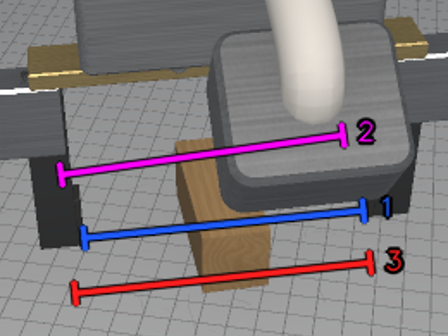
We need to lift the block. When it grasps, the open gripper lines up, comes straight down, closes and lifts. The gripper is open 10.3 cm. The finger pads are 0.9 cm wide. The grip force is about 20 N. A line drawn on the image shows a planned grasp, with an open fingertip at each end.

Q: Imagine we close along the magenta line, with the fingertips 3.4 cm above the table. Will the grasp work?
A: No
